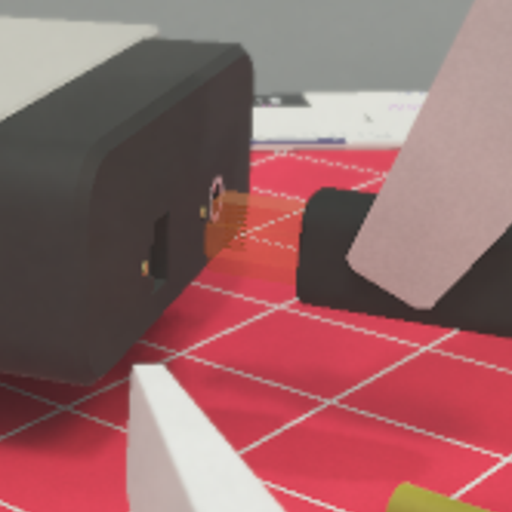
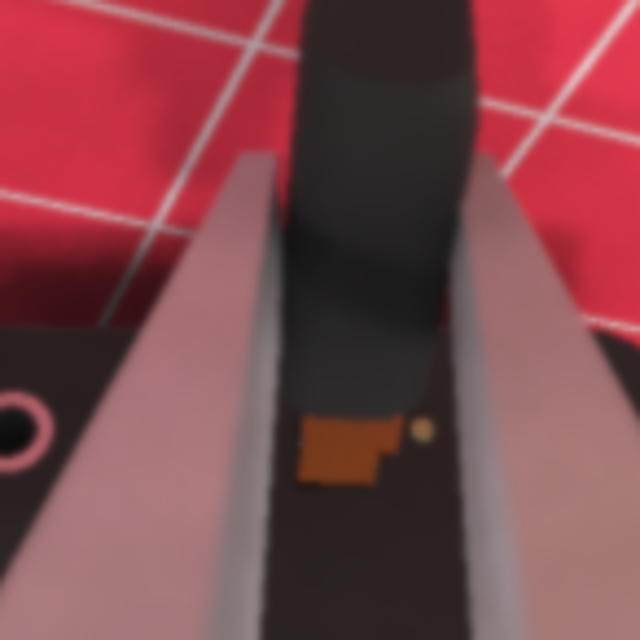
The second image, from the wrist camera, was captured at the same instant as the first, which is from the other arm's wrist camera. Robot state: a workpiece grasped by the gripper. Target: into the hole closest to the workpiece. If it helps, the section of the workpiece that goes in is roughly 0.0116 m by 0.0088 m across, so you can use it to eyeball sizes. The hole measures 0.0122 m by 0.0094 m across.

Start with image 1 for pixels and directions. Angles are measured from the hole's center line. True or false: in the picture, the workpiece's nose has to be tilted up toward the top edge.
False
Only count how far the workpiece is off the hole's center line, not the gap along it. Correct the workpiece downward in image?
Yes
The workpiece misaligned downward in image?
No
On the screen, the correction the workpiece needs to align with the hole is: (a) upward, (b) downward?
(b) downward
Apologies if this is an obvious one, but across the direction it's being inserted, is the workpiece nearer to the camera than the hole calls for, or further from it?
nearer
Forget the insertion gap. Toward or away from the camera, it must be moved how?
Away from the camera
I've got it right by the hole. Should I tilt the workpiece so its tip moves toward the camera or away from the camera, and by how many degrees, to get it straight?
Tip toward the camera, 2°
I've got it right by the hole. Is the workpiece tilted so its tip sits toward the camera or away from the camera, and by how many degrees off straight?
Tip away from the camera, 2°
